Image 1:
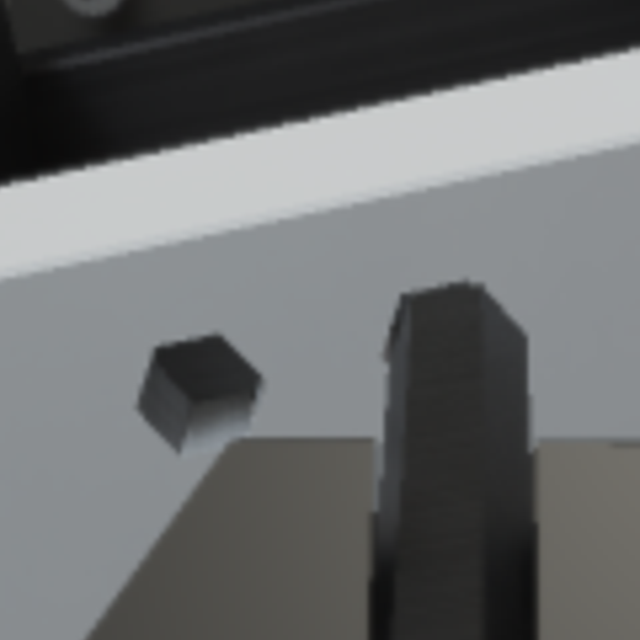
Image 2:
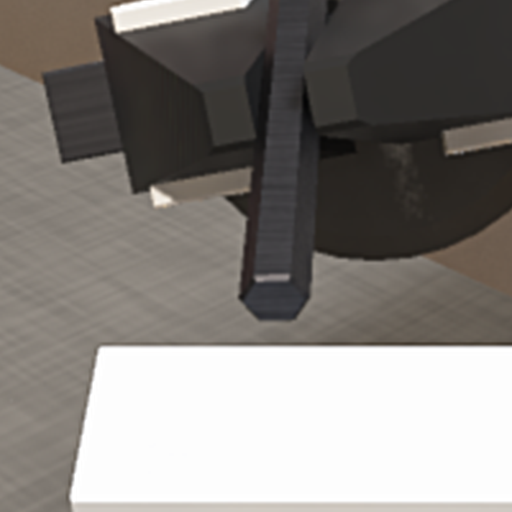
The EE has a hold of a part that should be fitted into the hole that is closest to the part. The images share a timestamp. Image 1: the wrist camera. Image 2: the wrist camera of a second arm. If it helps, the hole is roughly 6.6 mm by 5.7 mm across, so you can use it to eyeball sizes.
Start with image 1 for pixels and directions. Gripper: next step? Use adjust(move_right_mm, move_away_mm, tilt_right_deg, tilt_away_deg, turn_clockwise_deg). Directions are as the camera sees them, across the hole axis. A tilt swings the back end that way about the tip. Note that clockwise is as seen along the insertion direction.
adjust(-0.5, 3.5, 0, 0, -2)
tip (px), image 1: (457, 344)
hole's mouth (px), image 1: (447, 342)
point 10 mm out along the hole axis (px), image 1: (445, 415)
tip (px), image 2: (274, 301)
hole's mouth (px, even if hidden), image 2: (285, 415)
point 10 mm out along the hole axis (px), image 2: (290, 331)
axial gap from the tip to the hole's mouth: 10.4 mm
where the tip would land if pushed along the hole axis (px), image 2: (267, 387)
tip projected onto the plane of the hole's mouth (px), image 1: (458, 273)
